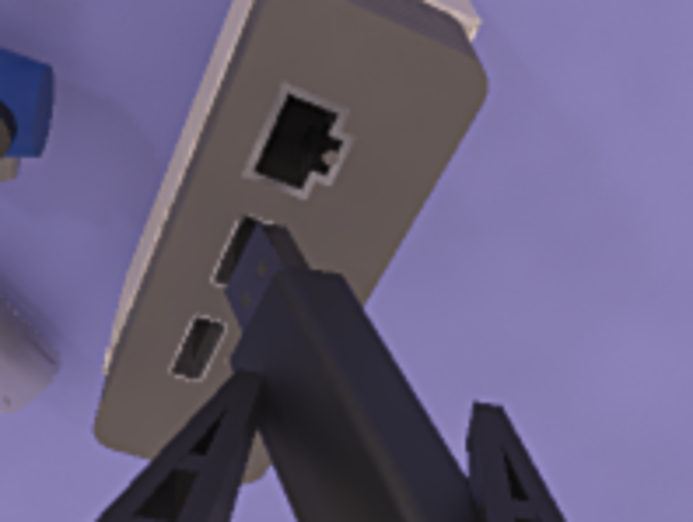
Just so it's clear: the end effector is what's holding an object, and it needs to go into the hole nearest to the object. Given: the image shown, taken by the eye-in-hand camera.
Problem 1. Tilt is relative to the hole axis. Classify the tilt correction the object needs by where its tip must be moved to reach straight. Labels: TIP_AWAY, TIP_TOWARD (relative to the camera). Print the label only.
TIP_AWAY
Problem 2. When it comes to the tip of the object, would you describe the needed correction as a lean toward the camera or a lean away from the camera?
Away
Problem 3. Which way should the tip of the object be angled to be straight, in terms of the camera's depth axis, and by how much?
Away from the camera, 6°
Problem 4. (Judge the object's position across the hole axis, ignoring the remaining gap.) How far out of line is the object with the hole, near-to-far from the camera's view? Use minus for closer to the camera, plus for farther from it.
-6 mm
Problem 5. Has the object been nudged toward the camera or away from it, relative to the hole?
Toward it
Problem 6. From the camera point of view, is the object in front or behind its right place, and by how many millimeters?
In front, 6 mm
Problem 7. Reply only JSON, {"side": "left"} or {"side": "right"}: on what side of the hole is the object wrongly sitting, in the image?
{"side": "right"}
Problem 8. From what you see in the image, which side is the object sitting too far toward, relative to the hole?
The right
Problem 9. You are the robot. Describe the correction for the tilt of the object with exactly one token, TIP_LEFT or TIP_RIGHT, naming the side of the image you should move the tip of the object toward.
TIP_RIGHT
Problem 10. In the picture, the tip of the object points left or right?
left
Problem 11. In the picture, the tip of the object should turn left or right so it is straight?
right
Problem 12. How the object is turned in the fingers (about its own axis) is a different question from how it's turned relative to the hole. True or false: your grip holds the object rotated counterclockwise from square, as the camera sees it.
False
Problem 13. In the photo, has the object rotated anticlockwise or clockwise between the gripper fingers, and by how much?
It has rotated 25° clockwise between the fingers.
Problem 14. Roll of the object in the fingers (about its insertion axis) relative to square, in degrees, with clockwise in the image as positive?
25°
